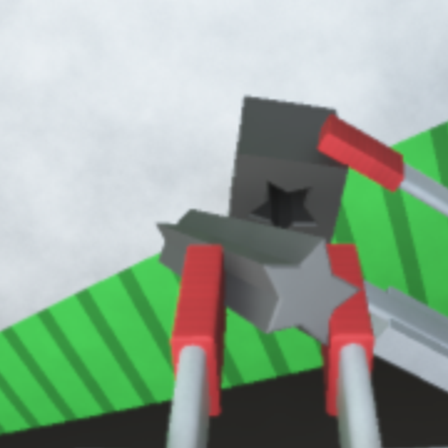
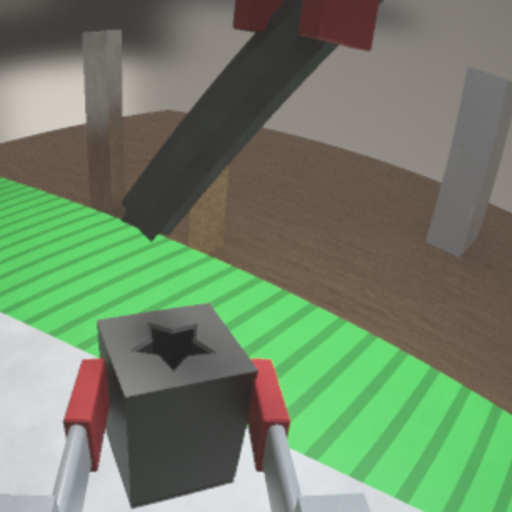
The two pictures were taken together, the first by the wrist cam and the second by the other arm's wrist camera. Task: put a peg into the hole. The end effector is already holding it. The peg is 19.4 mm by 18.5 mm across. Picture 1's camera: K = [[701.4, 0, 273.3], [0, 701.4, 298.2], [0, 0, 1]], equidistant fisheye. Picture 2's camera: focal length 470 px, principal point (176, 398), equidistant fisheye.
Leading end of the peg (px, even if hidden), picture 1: (181, 239)
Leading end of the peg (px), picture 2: (141, 223)
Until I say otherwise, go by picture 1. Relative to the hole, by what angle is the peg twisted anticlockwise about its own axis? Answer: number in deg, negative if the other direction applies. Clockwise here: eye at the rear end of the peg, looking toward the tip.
24
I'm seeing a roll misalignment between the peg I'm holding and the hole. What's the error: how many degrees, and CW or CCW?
24° CCW
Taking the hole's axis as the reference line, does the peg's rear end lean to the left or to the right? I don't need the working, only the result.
Right
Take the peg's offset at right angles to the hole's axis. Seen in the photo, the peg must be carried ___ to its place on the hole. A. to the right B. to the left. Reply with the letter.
A
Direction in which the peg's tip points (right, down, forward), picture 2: [-0.57, 0.52, 0.63]
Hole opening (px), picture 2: (172, 343)
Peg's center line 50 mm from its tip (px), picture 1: (225, 258)
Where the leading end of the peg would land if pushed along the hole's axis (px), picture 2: (141, 290)
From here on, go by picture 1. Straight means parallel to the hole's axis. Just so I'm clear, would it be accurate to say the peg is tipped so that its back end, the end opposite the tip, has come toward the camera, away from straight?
Yes
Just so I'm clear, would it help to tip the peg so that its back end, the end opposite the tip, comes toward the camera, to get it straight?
No
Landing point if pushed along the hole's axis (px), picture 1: (189, 199)
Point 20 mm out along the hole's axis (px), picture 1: (285, 242)
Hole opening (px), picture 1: (284, 210)
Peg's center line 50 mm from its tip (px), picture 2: (239, 102)
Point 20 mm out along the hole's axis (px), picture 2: (175, 284)
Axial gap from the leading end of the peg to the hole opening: 25.5 mm
